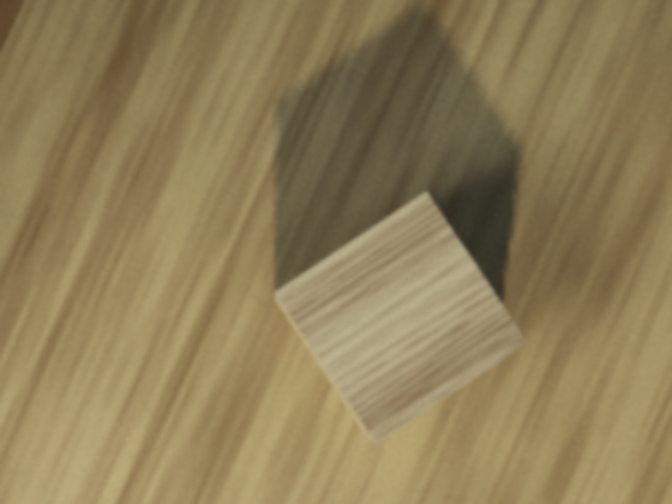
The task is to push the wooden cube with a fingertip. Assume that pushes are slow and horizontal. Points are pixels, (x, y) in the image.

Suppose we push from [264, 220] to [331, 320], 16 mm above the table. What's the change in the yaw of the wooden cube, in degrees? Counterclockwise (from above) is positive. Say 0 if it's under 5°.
27
